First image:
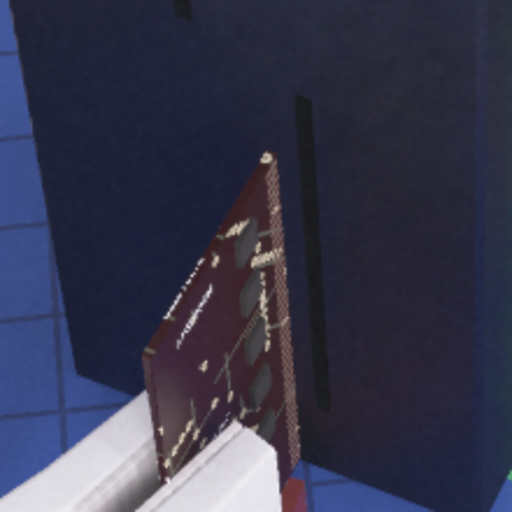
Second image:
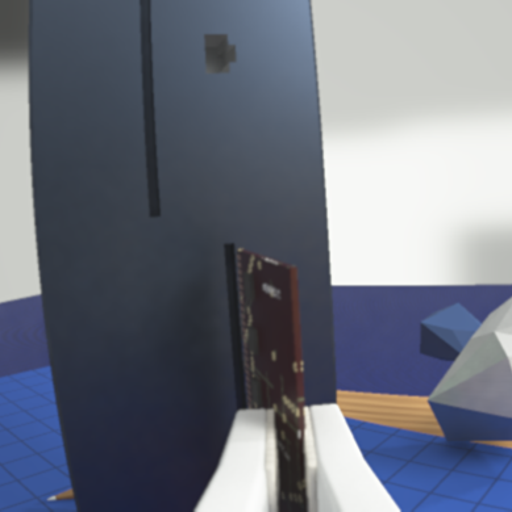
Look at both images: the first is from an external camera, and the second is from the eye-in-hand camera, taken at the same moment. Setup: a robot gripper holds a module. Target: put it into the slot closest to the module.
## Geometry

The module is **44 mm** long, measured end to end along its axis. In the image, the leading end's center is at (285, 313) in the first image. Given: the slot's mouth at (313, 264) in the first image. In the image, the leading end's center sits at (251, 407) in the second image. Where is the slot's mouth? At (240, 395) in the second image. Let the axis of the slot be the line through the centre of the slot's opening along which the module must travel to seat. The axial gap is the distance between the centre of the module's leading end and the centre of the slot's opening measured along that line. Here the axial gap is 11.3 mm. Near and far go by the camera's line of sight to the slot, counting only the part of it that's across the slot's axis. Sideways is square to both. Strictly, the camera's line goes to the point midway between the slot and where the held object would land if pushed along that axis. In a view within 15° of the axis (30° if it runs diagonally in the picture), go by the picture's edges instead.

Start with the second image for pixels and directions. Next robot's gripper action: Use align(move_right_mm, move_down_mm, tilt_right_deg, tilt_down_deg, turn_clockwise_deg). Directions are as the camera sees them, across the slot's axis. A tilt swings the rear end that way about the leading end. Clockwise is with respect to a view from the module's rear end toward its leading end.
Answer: align(-0.1, 0.1, 0, 0, 0)
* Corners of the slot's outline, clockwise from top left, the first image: (293, 96), (311, 102), (330, 410), (315, 405)
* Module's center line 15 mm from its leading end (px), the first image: (246, 380)
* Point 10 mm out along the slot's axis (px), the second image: (249, 406)
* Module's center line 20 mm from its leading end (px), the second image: (272, 434)
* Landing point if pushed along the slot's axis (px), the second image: (241, 395)
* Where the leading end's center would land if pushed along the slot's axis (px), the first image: (314, 264)
